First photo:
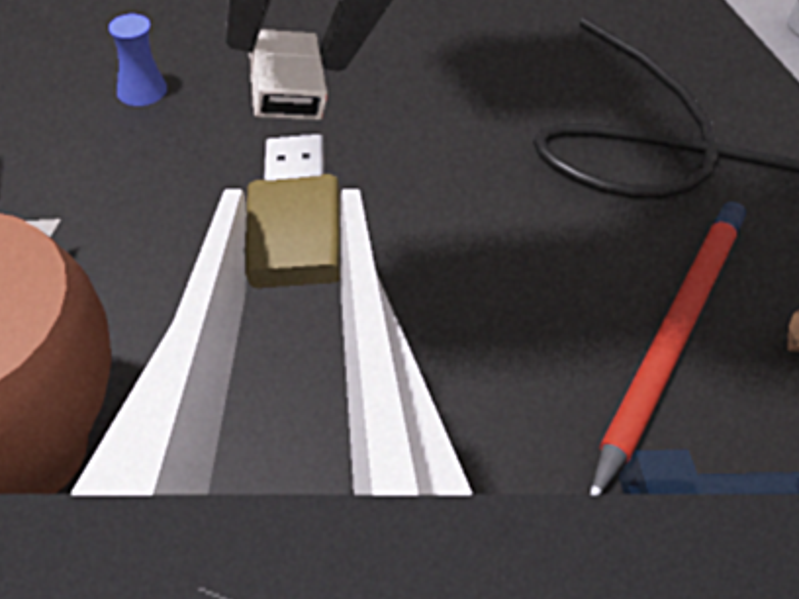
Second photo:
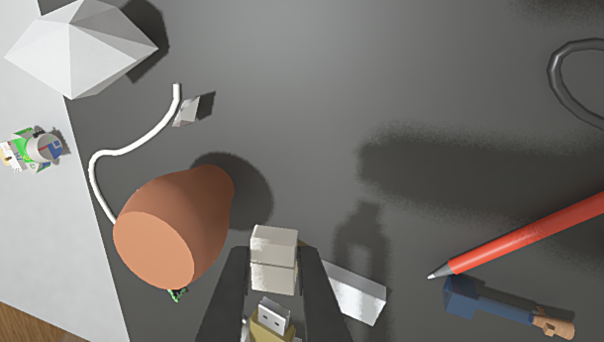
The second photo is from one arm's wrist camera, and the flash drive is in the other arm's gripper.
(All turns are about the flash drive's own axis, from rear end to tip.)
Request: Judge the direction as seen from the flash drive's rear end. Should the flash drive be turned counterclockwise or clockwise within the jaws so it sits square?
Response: Clockwise
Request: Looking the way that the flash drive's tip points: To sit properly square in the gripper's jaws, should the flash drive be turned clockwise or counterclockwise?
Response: Clockwise
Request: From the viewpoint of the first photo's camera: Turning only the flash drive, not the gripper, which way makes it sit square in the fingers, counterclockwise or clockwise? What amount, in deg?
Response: 8° clockwise
